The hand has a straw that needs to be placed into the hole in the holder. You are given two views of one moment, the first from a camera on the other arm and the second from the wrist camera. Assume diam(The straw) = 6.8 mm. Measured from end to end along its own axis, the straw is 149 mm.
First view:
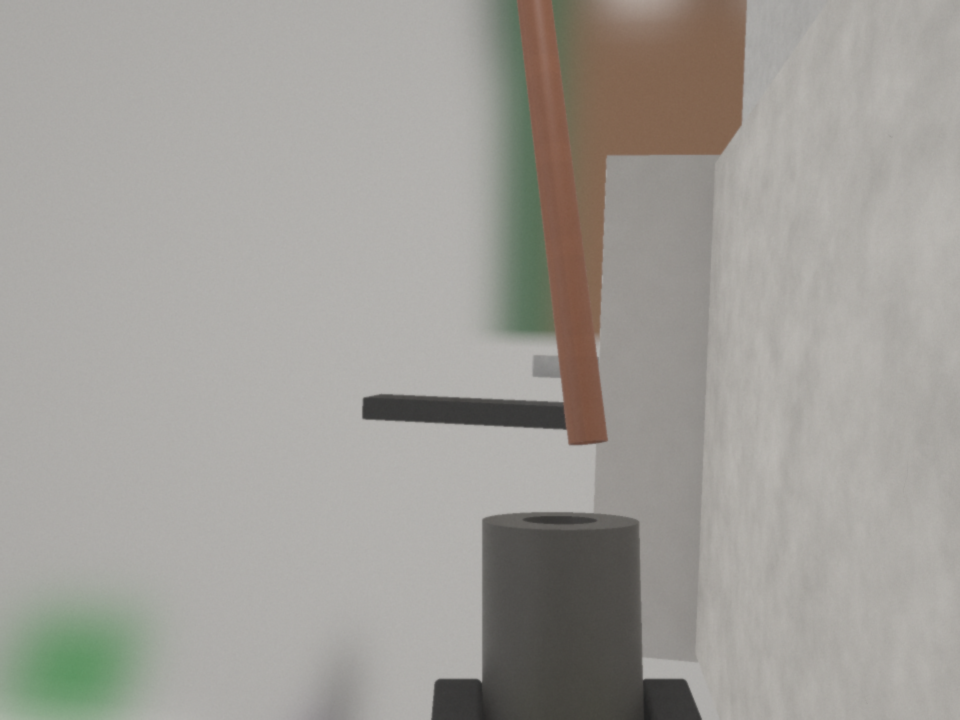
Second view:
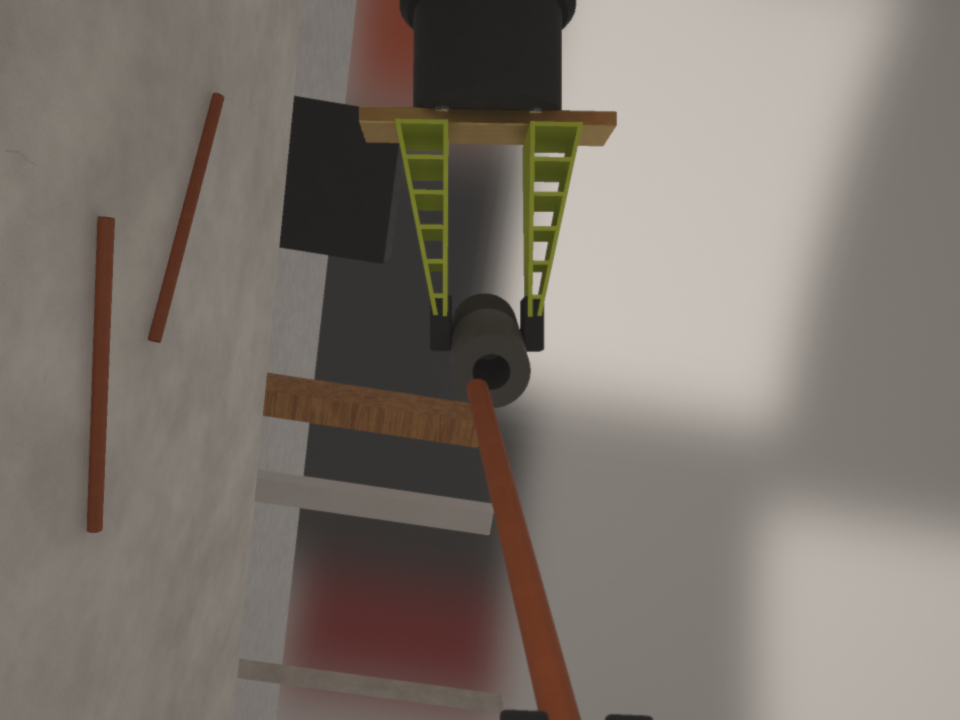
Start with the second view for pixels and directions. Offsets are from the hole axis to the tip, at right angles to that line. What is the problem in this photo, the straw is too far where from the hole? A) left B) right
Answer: A

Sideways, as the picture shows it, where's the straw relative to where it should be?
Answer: Too far left

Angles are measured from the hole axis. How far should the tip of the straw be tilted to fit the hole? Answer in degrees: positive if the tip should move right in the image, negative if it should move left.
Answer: +4°

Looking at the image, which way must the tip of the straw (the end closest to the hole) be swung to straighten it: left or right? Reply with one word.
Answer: right

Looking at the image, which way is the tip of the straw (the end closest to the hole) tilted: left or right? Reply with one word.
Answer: left

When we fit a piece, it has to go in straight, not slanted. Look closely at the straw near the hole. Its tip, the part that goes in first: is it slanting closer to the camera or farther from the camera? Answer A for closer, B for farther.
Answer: A

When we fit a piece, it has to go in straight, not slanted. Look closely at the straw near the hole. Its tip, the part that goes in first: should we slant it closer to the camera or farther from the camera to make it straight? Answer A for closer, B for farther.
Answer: B

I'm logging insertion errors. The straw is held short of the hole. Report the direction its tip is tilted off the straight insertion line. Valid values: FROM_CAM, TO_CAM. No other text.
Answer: TO_CAM
